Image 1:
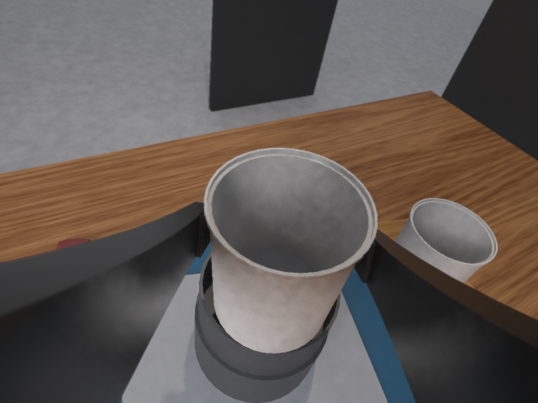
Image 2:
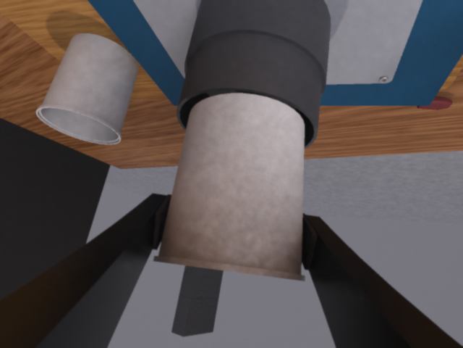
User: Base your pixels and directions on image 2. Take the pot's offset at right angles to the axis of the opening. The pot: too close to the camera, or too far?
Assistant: Too close
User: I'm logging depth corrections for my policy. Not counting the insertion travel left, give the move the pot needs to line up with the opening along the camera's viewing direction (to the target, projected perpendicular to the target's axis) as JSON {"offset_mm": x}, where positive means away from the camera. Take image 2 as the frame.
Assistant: {"offset_mm": 9.5}
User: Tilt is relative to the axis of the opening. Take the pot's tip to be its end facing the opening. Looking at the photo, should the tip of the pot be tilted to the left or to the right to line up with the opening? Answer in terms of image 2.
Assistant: To the right.
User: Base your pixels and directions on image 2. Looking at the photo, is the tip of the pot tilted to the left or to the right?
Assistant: To the left.
